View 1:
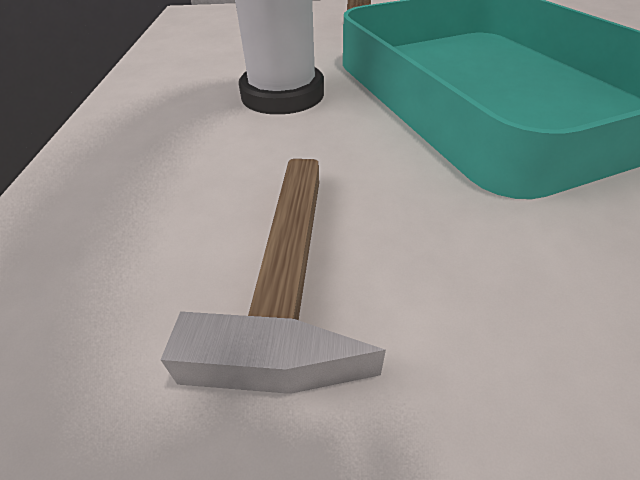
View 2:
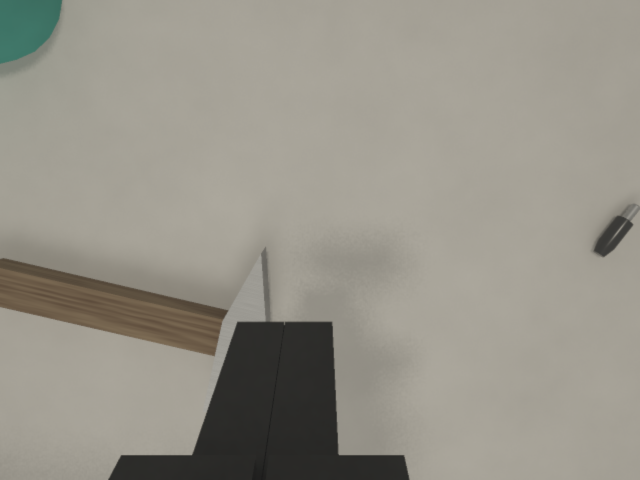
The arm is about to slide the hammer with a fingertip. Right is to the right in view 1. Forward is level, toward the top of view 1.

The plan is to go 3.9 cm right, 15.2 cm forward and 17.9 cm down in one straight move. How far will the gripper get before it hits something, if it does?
About 22.9 cm
